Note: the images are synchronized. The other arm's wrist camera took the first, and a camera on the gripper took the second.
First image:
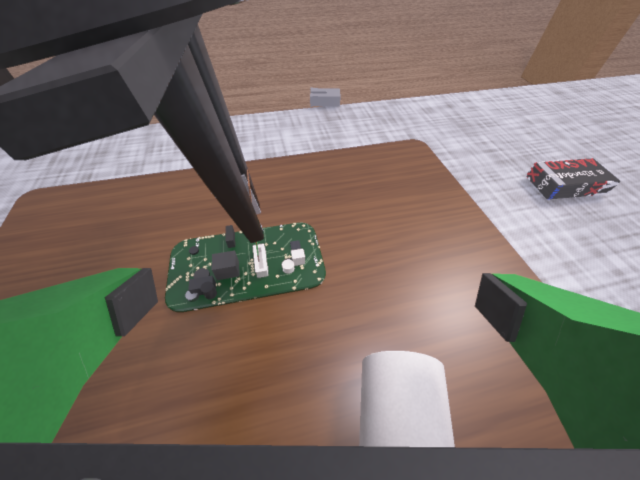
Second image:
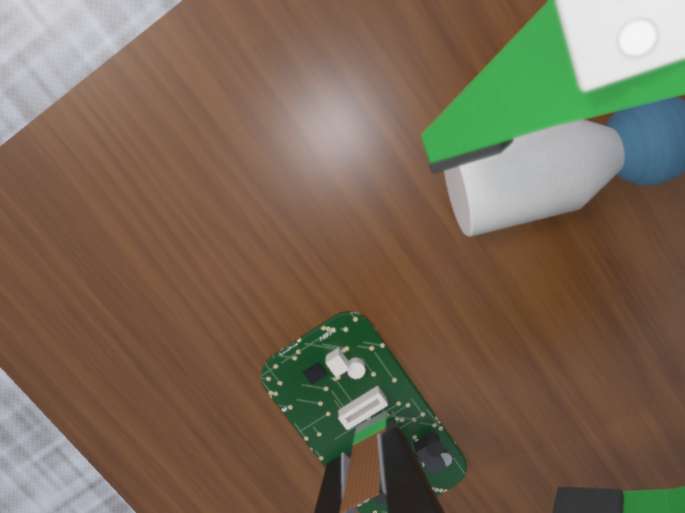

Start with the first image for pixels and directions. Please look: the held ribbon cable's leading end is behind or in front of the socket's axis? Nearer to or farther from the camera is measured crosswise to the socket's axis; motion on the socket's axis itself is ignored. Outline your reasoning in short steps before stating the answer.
The first image: tip at (257, 252), socket at (259, 257)
The second image: tip at (372, 419), socket at (363, 411)
Let g be the gap along the axis, d the offset away from the first image's camera, and s the offset to the right in the first image
s ≈ -0.4 mm
In the first image it looks 2.3 mm out along the axis: 0.6 g + 0.8 d = 2.3
In the second image it looks 2.5 mm across the axis (right is positive): -0.82 d - 0.57 s = 2.5
Solving: g = 7.5 mm, d = -2.8 mm
Final answer: in front

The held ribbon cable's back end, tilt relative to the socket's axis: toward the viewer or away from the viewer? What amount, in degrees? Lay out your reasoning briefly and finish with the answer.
If it were straight, the held ribbon cable would be seen about 38° from end-on
It's seen about 45° from end-on
Its back end leans 45 - 38 = 7° away from the viewer, so its tip points toward the viewer
Final answer: away, 7 degrees

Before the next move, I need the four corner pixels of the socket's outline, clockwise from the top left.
(256, 247), (260, 247), (263, 267), (258, 268)

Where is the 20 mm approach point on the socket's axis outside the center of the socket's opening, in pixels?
(253, 230)

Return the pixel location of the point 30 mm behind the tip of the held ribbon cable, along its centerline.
(250, 198)

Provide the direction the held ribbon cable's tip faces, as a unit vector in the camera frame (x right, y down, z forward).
[-0.06, 0.73, 0.68]

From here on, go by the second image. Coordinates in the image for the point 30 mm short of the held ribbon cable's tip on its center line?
(362, 479)

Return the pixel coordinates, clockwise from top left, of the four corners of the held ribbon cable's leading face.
(356, 426), (386, 410), (387, 412), (357, 428)

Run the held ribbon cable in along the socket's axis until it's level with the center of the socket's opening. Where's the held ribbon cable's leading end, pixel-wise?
(370, 407)

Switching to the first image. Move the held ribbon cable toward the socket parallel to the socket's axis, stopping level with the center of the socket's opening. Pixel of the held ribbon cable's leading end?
(260, 262)

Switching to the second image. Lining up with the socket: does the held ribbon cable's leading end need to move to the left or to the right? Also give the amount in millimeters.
left, 2.5 mm

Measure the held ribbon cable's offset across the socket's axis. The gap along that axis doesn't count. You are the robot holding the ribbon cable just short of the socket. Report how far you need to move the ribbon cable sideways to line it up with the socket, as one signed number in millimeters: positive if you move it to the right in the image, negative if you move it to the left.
-2.5 mm
